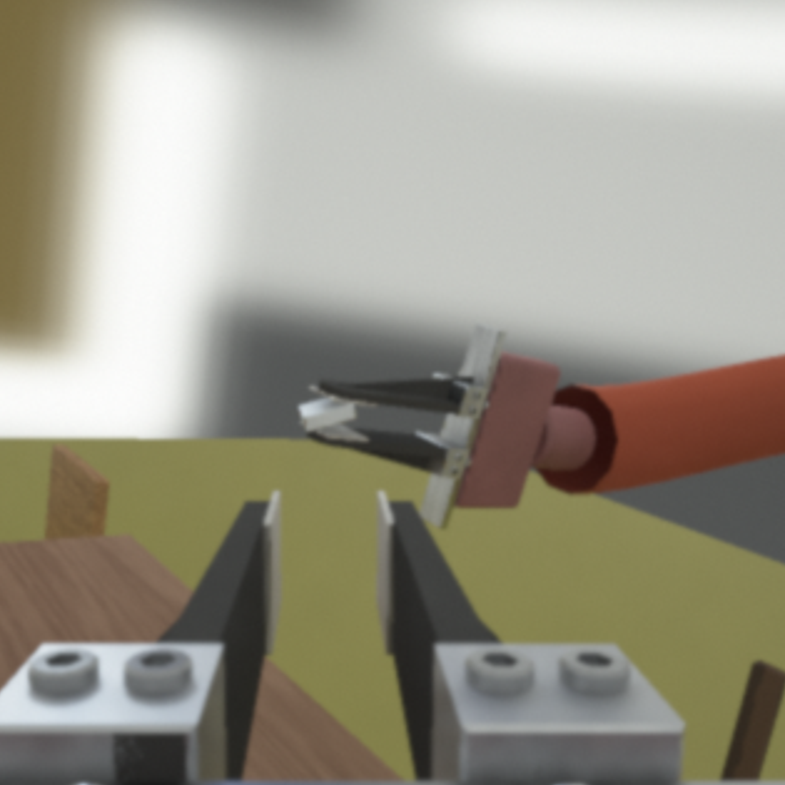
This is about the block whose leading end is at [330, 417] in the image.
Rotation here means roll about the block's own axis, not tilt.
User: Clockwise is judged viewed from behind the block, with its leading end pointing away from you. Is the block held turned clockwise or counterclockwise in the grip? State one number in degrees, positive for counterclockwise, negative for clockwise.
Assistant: -29
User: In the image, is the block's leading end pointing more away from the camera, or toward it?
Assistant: Toward
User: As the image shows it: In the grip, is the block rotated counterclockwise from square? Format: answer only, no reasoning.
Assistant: Yes
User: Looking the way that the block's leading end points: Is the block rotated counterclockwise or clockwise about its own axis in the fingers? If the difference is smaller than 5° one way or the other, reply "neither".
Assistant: Clockwise
